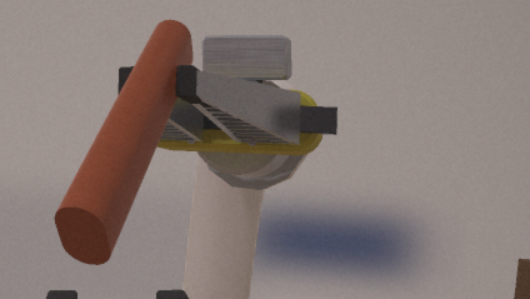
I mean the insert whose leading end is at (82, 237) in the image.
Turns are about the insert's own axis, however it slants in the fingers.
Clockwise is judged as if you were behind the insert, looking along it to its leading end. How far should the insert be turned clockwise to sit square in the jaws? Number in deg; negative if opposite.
5

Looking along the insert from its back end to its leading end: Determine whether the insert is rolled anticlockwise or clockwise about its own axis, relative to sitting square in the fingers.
Anticlockwise
